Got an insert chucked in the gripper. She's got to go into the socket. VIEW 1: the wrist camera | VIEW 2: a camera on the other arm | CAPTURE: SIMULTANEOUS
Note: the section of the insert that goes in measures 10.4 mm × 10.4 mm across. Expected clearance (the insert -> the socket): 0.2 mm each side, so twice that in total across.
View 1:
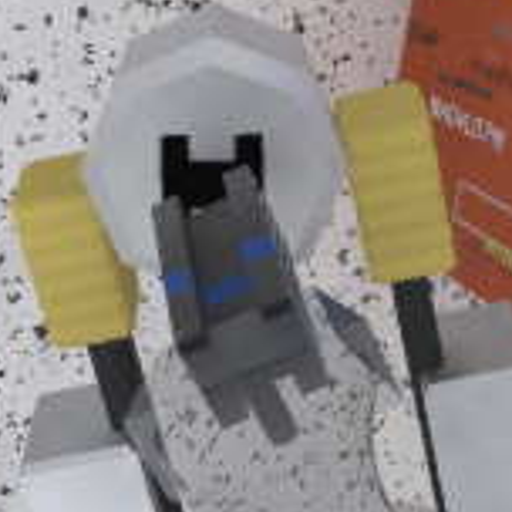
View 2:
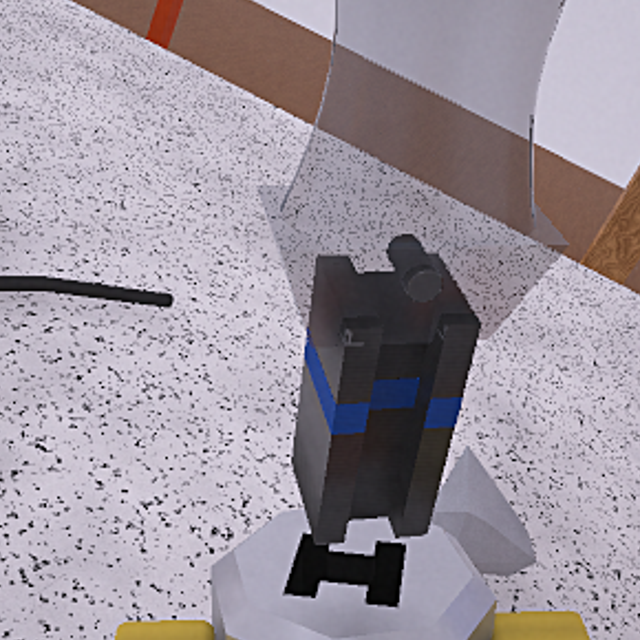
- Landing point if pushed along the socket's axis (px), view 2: (353, 577)
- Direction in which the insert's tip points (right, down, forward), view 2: [-0.09, 0.79, 0.61]
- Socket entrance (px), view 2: (347, 568)
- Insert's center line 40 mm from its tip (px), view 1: (287, 499)
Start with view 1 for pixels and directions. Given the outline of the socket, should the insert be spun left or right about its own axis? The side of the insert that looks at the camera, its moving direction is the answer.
Right
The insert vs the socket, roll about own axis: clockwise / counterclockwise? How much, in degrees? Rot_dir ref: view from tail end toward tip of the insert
Counterclockwise, 22.6°
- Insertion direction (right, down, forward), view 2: [-0.01, 0.92, 0.39]
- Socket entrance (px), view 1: (212, 184)
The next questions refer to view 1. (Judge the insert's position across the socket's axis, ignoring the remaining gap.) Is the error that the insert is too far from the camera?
Yes
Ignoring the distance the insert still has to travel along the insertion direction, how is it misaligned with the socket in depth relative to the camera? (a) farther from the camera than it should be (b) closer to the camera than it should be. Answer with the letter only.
a
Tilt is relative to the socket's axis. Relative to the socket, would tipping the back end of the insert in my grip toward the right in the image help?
No
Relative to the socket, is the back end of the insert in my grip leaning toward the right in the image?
Yes
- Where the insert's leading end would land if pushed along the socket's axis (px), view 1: (220, 198)
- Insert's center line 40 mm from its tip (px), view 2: (435, 75)
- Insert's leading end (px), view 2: (356, 500)
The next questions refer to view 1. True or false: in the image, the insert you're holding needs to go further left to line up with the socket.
True
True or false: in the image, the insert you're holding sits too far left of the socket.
False
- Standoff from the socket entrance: 8.5 mm
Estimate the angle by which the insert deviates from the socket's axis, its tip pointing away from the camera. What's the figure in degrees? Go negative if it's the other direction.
-13.3
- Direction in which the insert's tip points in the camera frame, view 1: [-0.14, -0.50, 0.85]
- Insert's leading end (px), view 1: (219, 223)
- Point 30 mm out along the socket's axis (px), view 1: (208, 285)
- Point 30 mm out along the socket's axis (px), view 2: (357, 271)
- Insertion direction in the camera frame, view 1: [-0.01, -0.29, 0.96]
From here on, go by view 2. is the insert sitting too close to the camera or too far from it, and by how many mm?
too close to the camera, 1.6 mm
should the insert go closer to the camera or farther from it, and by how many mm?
farther from the camera, 1.6 mm
